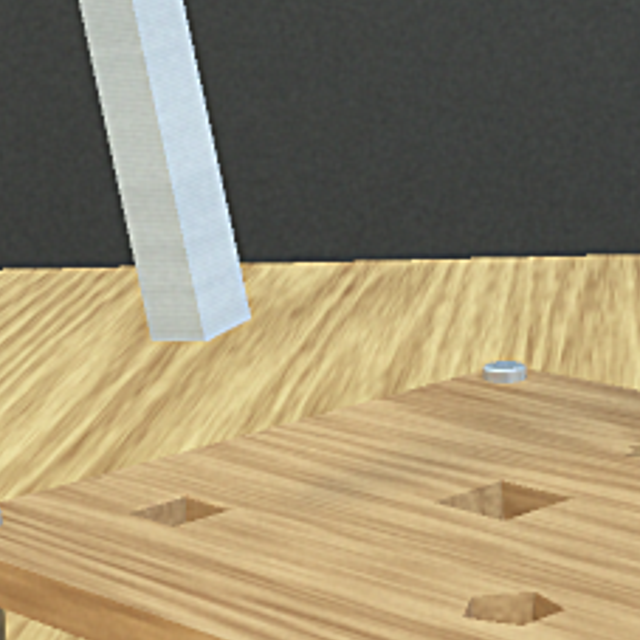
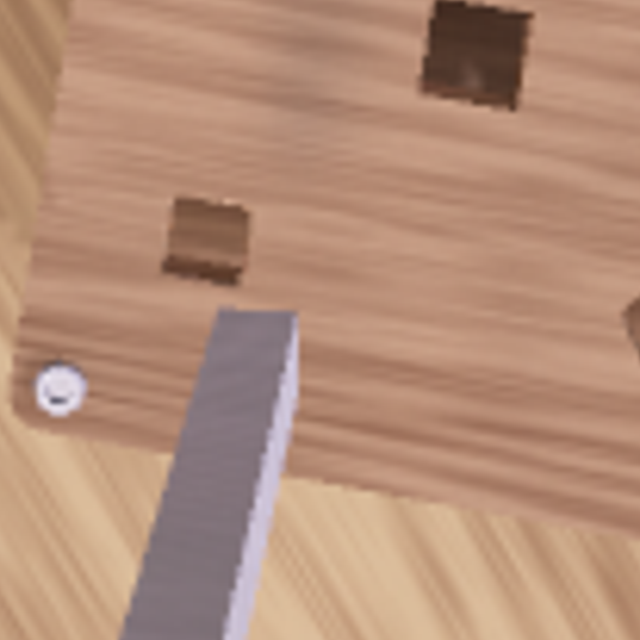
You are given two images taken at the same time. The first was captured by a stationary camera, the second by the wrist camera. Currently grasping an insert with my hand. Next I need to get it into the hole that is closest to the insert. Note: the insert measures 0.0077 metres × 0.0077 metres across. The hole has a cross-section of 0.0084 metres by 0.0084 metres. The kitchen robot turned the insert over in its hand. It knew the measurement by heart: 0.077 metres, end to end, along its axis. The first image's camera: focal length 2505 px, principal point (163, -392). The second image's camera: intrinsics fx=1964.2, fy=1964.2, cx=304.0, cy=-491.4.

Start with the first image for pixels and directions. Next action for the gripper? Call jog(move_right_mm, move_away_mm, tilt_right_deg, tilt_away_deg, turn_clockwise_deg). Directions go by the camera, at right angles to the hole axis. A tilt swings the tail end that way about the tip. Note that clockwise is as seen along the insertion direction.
jog(-3.5, 6.0, 9, 2, 10)

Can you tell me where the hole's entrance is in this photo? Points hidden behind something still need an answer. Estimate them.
(179, 509)

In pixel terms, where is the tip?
(201, 329)

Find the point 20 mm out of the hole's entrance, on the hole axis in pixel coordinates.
(168, 323)

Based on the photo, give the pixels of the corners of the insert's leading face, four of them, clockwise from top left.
(151, 341), (197, 318), (251, 318), (205, 341)

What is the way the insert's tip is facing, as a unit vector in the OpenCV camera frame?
[0.21, 0.98, -0.04]

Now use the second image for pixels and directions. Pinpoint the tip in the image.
(258, 347)

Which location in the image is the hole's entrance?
(206, 241)

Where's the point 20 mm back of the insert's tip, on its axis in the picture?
(225, 479)

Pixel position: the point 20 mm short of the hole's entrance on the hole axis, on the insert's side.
(189, 323)

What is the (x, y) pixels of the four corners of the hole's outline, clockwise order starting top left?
(173, 195), (251, 209), (238, 286), (160, 272)

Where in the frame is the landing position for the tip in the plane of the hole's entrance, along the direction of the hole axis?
(268, 261)

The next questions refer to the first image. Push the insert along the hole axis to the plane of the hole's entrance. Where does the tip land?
(213, 523)

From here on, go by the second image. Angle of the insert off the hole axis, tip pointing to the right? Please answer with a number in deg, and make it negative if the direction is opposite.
4.1

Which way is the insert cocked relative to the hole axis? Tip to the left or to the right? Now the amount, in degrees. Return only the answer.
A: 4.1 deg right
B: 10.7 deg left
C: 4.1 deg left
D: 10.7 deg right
A

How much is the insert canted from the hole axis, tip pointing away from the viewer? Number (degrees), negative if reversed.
-7.9

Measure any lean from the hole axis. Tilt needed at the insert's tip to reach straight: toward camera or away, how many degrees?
Away, 7.9°

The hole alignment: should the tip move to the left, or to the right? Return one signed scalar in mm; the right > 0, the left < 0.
-6.9

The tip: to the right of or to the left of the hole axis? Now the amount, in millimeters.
6.9 mm right
